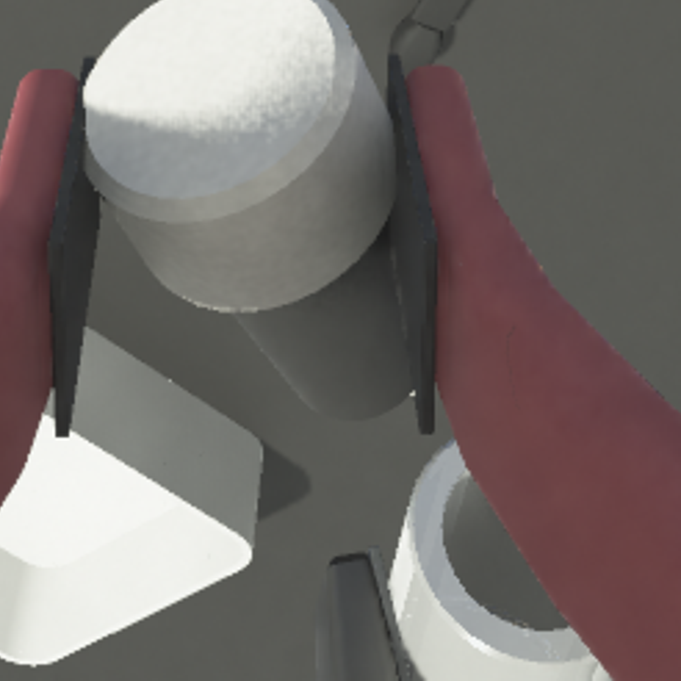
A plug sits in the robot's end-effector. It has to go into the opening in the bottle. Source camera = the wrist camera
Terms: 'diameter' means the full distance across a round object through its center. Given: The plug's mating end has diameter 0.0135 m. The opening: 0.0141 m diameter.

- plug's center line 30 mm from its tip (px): (224, 109)
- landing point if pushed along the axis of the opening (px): (335, 466)
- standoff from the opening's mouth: 17.3 mm
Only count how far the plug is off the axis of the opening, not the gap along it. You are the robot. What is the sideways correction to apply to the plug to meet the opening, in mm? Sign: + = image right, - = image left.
+16.1 mm
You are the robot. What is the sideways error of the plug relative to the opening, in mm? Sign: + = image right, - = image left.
-16.1 mm
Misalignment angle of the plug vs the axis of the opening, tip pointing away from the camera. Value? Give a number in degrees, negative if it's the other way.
9
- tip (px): (359, 347)
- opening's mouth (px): (531, 537)
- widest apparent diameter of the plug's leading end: 153 px
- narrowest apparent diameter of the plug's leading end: 133 px
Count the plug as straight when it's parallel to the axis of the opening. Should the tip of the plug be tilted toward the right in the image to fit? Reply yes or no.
no
